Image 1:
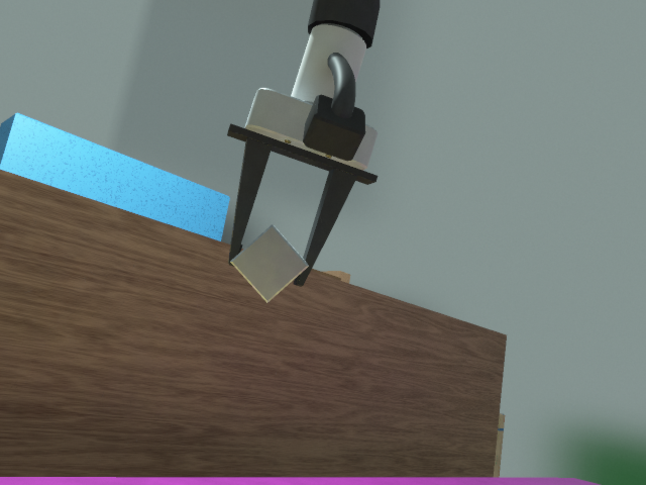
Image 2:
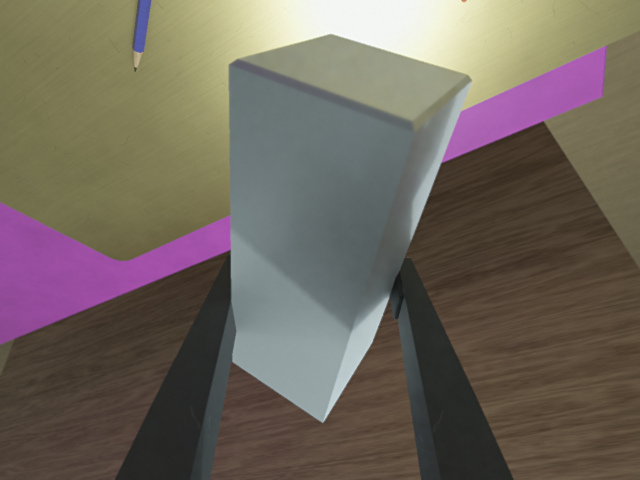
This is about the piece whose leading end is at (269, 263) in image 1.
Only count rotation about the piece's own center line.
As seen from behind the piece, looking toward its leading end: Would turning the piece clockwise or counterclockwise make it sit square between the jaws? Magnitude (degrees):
Clockwise, 31°
